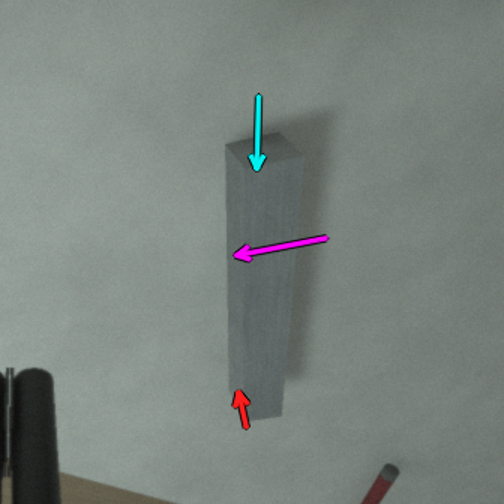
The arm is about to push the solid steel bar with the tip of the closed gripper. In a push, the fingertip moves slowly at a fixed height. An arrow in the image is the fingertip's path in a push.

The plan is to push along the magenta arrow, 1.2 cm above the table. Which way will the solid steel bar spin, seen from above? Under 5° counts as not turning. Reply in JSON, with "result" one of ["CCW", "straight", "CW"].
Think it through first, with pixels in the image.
The push goes from [325, 238] to [236, 255].
In the image, it goes mostly left.
The center of mass is at [257, 300].
The push's line passes above the center of mass.
Pushing left, above the center of mass, turns it counterclockwise.
Answer: {"result": "CCW"}
